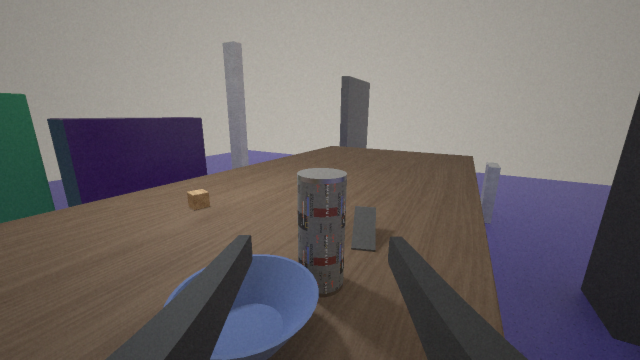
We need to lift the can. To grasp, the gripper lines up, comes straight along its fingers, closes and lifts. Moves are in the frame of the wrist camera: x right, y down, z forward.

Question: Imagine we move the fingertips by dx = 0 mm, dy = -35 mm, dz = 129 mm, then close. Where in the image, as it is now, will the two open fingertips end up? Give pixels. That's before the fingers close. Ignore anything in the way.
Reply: (285, 179) and (354, 180)

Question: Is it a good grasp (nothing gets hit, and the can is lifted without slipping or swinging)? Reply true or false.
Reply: false

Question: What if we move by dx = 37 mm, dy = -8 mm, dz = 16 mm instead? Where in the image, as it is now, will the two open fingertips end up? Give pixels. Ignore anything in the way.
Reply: (323, 226) and (445, 227)

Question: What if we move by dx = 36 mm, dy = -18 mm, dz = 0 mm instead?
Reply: (323, 212) and (459, 213)

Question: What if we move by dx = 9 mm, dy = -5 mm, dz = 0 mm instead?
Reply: (270, 236) and (406, 238)
